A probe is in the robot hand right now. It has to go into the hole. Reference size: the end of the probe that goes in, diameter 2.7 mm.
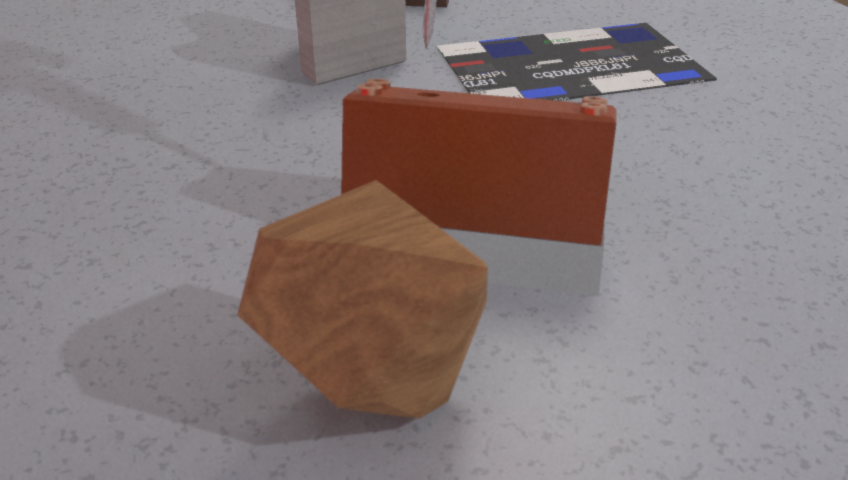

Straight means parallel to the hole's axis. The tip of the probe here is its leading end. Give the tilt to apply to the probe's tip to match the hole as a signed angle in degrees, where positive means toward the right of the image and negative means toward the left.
+3°
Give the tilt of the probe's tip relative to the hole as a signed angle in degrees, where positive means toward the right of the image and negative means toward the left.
-3°
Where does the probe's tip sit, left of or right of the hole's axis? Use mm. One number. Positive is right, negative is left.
-1.0
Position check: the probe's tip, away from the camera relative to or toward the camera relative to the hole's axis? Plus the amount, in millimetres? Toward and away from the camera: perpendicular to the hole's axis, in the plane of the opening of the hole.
1.2 mm away
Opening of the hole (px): (428, 94)
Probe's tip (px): (426, 48)
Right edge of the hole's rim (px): (439, 95)
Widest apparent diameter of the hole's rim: 23 px
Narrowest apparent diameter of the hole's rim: 4 px
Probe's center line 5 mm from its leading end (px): (428, 27)
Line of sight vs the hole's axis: 80 degrees
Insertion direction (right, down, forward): [-0.05, 0.94, 0.34]
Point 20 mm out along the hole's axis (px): (432, 11)
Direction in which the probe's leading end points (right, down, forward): [-0.10, 0.98, 0.16]
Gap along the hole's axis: 11.0 mm
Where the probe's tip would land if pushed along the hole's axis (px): (424, 93)
